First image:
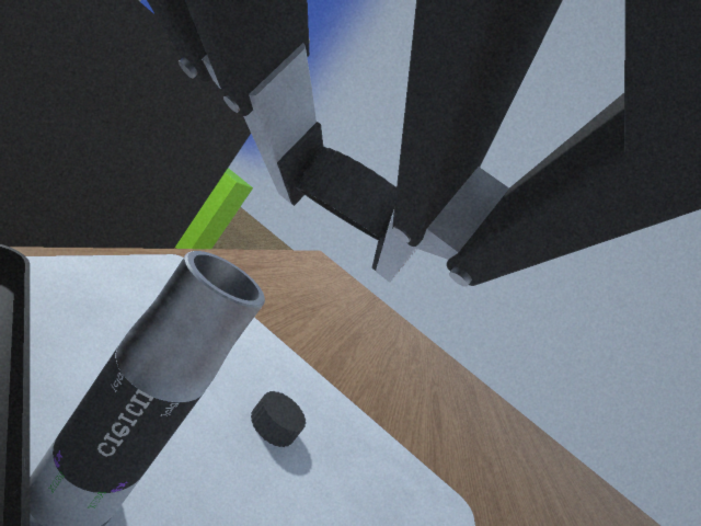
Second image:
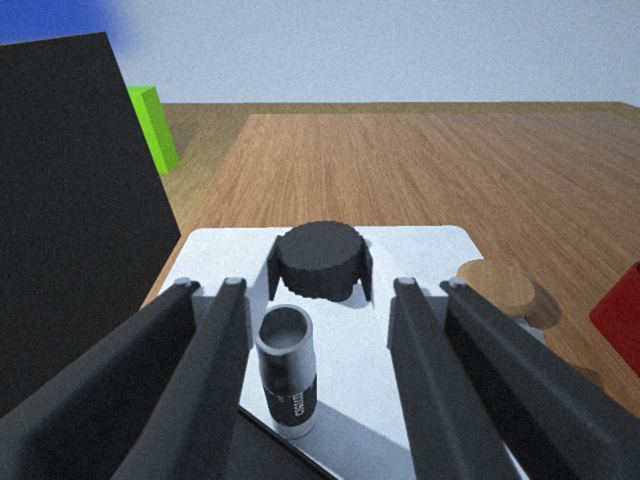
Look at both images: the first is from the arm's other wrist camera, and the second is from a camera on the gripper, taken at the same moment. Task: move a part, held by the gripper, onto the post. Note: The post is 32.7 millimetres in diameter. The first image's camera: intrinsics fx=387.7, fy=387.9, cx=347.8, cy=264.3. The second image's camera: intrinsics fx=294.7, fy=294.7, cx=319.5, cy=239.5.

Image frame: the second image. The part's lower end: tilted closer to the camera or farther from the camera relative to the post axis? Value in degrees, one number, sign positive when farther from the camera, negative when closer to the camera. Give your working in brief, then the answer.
If it were straight, the part would be seen about 45° from end-on
It's seen about 51° from end-on
Its back end leans 51 - 45 = 6° farther from the camera, so its lower end points closer to the camera
Answer: -6
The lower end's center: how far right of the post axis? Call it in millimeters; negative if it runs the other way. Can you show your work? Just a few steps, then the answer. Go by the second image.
Lower end at (322, 269), post at (282, 326)
Gap along the axis ≈ 43.1 mm
Pushed straight on, it lands at (321, 326)
Its miss has a component of 38.6 px right
Scale that way ≈ 1.84 px/mm
Offset = 38.6 / 1.84 = 21.0 mm
Answer: 21.0
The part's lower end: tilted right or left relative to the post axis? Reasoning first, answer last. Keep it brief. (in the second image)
Lower end at (322, 269)
10 mm back along its center line: (319, 252)
If it were straight, that would be at (322, 253)
The difference has a component of 2.4 px left
At about 2.29 px/mm, that's 2.4 / 2.29 = 1.0 mm
Its back end leans asin(1.0 / 10) = 6° that way, so its lower end points right
Answer: Right
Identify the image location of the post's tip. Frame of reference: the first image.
(227, 277)
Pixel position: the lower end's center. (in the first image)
(342, 217)
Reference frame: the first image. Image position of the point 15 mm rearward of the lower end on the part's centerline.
(365, 179)
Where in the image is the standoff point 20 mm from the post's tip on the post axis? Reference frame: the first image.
(258, 233)
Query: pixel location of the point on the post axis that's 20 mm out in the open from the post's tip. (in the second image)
(279, 303)
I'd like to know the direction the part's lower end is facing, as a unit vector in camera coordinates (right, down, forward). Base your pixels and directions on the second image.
[0.12, 0.83, 0.55]
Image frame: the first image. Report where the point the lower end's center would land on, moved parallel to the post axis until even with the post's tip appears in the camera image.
(270, 314)
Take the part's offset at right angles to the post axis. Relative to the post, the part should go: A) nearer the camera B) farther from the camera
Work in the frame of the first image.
B
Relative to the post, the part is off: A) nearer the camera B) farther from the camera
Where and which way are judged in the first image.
A
